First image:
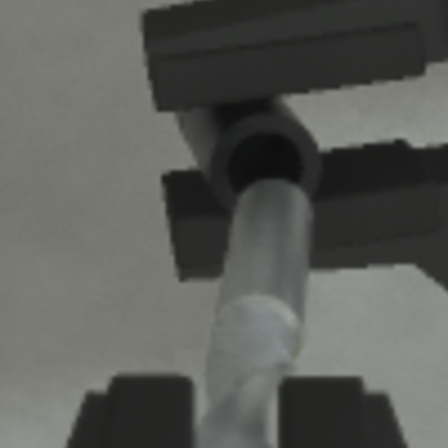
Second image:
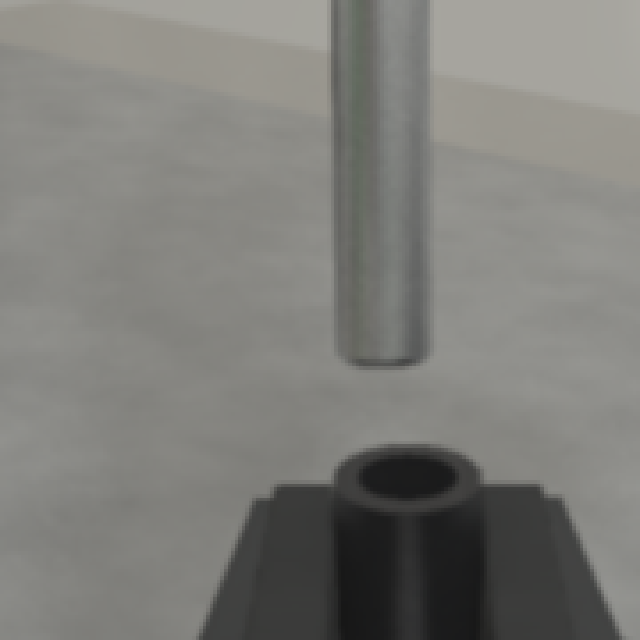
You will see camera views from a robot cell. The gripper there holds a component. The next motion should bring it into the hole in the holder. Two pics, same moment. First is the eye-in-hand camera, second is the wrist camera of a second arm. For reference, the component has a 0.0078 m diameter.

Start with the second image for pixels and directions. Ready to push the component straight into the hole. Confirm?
No. Tilt the component's back end 13° to the near side, pivoting on its leading end. Move the component 2 mm right and 1 mm to the near side. Then guide it straight in.
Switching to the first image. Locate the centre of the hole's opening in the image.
(265, 168)
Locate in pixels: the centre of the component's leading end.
(274, 213)
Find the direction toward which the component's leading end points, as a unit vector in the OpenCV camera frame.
[0.00, -0.16, 0.99]
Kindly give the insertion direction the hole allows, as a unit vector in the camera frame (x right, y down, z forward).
[-0.23, -0.12, 0.96]
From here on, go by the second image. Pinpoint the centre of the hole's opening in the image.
(407, 476)
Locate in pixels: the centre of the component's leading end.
(384, 361)
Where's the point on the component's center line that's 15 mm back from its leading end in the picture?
(381, 172)
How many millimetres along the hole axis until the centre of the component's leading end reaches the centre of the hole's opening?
10 mm
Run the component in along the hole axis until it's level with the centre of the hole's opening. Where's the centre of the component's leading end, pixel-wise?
(386, 470)
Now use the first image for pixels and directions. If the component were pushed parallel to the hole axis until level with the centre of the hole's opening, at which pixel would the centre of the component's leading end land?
(257, 186)
